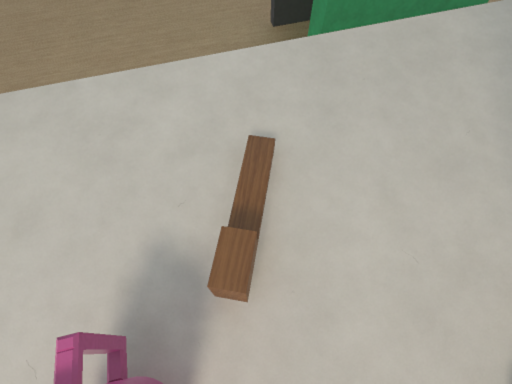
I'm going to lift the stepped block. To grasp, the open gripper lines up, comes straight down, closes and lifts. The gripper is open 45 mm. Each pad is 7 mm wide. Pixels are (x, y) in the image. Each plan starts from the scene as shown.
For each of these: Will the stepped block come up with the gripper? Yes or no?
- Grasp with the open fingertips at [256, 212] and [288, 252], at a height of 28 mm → No
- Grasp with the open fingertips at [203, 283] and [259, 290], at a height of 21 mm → Yes
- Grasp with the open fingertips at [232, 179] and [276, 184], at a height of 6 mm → Yes
